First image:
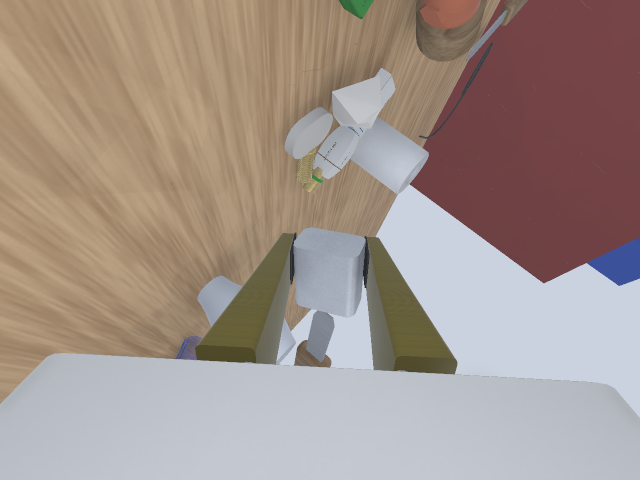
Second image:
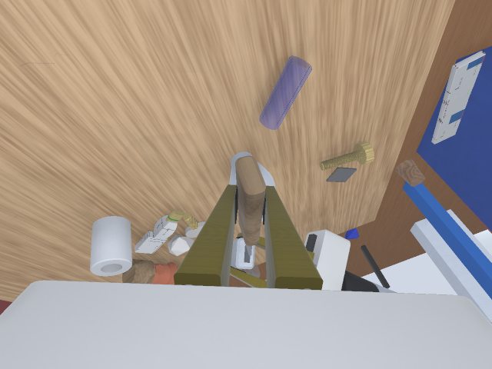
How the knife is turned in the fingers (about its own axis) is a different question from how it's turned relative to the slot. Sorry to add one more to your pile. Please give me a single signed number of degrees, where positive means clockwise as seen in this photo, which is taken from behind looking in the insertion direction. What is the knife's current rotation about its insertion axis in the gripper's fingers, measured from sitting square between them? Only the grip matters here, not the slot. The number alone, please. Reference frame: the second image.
-19
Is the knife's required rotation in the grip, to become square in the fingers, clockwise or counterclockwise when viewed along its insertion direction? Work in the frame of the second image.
Clockwise
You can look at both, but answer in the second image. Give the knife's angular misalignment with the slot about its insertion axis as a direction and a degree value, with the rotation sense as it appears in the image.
anticlockwise 19 deg
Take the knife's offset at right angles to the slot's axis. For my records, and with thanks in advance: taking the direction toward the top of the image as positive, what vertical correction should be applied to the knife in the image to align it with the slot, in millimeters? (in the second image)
-2 mm
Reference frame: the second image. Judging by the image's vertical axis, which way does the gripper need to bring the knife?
Down
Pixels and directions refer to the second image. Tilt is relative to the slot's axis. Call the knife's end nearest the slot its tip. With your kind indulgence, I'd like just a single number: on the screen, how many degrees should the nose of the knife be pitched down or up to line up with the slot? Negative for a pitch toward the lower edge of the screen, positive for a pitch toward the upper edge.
+15°
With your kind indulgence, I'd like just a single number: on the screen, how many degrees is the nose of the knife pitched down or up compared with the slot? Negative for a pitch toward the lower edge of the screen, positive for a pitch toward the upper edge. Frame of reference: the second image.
-15°
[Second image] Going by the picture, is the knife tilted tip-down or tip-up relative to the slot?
tip-down
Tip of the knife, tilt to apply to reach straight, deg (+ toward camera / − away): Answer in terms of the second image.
14°
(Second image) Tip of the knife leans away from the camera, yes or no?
Yes
